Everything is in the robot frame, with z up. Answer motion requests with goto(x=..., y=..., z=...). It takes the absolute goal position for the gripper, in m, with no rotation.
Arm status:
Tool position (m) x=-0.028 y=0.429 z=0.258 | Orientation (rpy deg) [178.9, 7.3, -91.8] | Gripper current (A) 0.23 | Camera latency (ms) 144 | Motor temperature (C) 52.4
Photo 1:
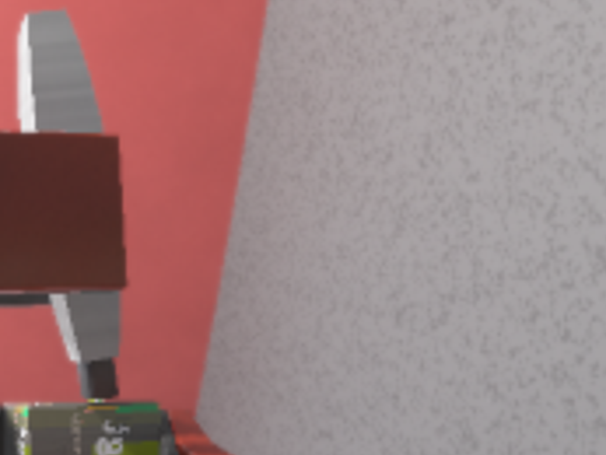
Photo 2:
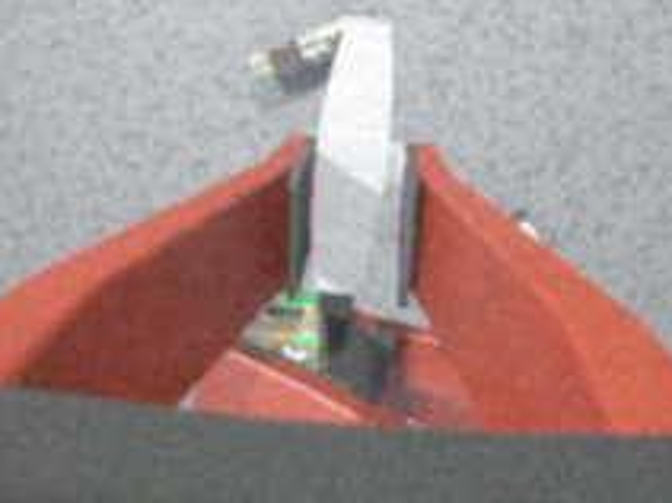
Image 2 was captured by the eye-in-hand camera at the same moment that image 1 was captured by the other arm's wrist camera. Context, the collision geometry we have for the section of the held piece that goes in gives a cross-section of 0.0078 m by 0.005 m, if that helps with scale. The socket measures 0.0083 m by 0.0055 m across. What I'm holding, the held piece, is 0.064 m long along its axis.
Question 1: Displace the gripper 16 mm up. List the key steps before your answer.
Now at x=-0.028 y=0.429 z=0.258
Move by x=0.000 y=0.000 z=0.016
x: -0.028 + 0.000 = -0.028
y: 0.429 + 0.000 = 0.429
z: 0.258 + 0.016 = 0.274
Answer: goto(x=-0.028, y=0.429, z=0.274)
